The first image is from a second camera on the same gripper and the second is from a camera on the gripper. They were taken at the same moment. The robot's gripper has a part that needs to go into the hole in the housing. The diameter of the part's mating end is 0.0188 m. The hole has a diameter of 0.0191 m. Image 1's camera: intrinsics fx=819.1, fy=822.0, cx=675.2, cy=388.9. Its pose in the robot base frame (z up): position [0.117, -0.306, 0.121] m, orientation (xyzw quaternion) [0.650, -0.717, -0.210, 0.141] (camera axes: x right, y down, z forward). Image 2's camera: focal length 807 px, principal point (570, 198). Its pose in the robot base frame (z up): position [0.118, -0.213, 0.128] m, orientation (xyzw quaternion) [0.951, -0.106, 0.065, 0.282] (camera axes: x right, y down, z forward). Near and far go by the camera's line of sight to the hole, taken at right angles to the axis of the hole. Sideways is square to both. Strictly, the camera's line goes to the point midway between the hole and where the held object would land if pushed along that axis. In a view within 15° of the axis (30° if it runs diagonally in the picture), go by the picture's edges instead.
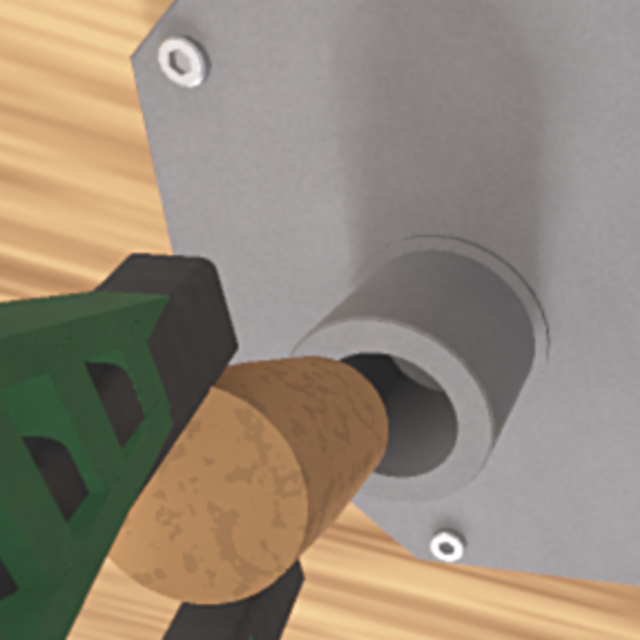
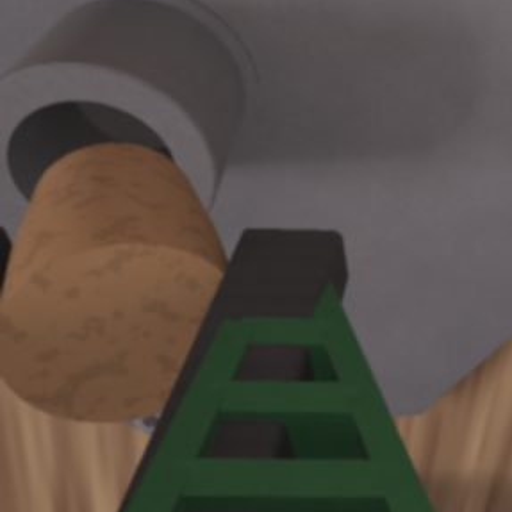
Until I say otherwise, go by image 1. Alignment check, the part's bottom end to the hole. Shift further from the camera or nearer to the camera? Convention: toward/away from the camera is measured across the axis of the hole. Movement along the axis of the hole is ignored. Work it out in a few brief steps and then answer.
Image 1: leading end at (319, 424), hole at (386, 417)
Image 2: leading end at (117, 206), hole at (94, 170)
Let g be the gap along the axis, d the offset away from image 1's camera, and s the offset to the right in image 1
s ≈ -5.6 mm
In image 1 it looks 4.7 mm out along the axis: 0.62 g + 0.78 d + 0.03 s = 4.7
In image 2 it looks 3.8 mm across the axis (right is positive): -1.0 d + 0.04 s = 3.8
Solving: g = 12.9 mm, d = -4.0 mm
Final answer: further
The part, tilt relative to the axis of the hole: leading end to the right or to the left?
right
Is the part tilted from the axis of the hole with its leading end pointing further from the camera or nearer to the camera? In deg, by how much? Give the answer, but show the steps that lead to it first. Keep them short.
Leading end at (319, 424)
20 mm back along its center line: (217, 482)
If it were straight, that would be at (221, 538)
The difference has a component of 38.1 px nearer to the camera
At about 7.95 px/mm, that's 38.1 / 7.95 = 4.8 mm
Its tail end leans asin(4.8 / 20) = 14° that way, so its leading end points further from the camera
Final answer: 14° further
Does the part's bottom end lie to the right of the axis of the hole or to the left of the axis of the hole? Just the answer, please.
left
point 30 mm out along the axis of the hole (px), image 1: (271, 573)
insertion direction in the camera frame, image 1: [0.07, -0.48, 0.87]
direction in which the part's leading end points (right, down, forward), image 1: [0.03, -0.21, 0.98]
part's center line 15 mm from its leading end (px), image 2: (123, 283)
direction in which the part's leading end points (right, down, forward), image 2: [-0.46, -0.49, 0.74]
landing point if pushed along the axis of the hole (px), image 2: (146, 151)
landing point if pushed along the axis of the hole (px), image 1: (365, 371)
